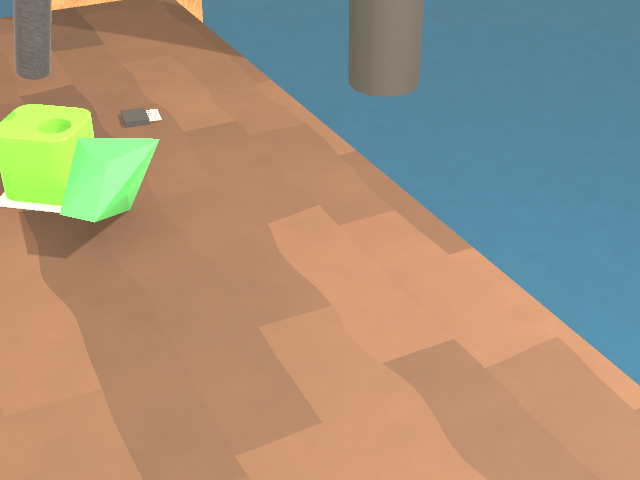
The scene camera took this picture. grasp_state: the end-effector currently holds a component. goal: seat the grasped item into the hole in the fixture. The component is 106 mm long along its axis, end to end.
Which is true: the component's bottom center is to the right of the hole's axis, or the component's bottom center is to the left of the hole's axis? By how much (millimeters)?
6.2 mm left

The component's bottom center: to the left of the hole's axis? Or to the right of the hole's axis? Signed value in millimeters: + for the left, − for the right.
6.2

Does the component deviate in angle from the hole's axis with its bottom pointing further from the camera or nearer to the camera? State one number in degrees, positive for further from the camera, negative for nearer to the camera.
16.4

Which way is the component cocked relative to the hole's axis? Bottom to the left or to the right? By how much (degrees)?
7.7° left

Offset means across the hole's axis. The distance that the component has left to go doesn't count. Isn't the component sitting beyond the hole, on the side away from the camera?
Yes

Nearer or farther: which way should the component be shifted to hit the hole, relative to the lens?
Nearer

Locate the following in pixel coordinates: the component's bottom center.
(32, 69)

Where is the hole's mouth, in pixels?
(53, 126)

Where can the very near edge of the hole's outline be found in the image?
(55, 133)

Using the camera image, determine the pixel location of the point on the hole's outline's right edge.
(71, 123)

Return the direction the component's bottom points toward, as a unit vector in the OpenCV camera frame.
[-0.22, 0.67, 0.70]

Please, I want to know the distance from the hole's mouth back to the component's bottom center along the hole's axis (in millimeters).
32.7

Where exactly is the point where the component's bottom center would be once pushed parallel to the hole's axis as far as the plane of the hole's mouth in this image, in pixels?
(41, 118)

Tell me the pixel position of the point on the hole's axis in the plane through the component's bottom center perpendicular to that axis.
(45, 76)

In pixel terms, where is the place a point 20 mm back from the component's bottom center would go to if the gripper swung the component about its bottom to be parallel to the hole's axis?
(27, 37)
